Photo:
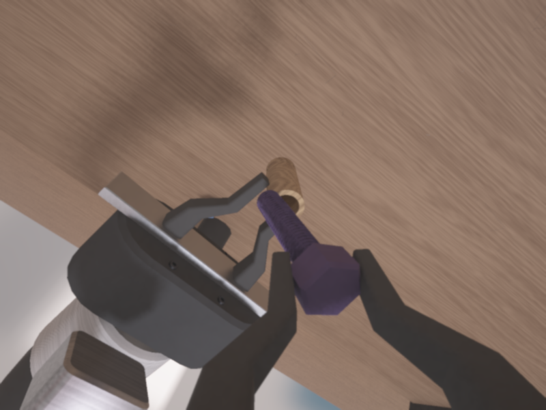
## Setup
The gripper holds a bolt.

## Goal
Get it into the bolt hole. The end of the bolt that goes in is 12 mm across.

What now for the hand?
Swing the bolt's back end 16° left, pivoting on its leading end. Move the bolt 8 mm right and 7 mm to the far side. Then push it straight in.
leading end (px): (268, 201)
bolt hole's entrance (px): (285, 206)
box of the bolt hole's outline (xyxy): [272, 194, 299, 218]
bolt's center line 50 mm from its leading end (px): (311, 260)
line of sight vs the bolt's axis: 29°
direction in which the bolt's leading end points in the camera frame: [-0.30, -0.41, 0.86]
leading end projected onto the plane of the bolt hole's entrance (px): (268, 195)
